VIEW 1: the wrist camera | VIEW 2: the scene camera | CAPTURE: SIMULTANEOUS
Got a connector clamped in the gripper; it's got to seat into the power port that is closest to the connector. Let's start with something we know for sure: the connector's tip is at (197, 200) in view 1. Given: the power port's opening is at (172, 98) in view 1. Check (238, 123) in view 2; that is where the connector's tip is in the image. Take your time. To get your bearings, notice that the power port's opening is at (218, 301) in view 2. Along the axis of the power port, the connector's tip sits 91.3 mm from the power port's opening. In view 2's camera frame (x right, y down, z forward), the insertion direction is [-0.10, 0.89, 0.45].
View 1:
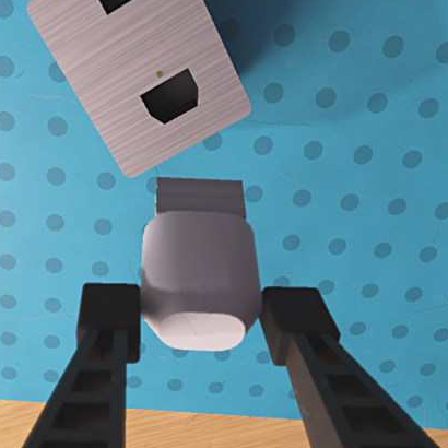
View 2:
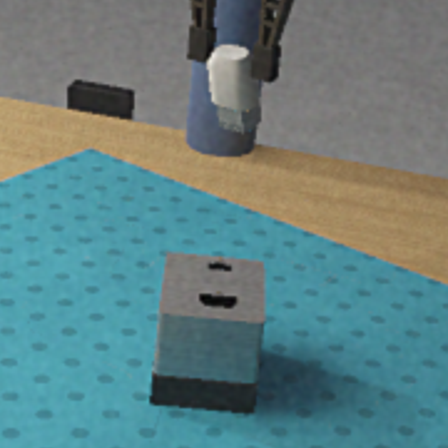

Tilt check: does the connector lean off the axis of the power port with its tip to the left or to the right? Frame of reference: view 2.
right
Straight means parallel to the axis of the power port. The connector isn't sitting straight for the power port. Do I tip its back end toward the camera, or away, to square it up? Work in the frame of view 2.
Away
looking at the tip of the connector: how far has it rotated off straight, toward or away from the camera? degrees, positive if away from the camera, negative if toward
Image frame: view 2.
+14°
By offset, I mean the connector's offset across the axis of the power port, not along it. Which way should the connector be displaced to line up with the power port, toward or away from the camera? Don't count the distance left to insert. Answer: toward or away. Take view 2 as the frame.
away
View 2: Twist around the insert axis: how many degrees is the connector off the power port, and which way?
31°, clockwise
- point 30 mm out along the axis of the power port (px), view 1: (177, 121)
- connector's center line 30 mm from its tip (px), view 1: (200, 303)
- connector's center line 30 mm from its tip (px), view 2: (232, 65)
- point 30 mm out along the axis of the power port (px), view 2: (224, 245)
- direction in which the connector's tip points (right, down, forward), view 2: [0.09, 0.76, 0.64]
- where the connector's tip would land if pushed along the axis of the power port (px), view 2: (218, 302)
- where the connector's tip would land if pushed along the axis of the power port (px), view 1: (174, 101)
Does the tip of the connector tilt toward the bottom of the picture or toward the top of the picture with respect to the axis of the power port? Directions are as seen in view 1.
up
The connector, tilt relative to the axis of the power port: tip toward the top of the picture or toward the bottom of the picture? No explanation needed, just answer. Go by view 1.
up
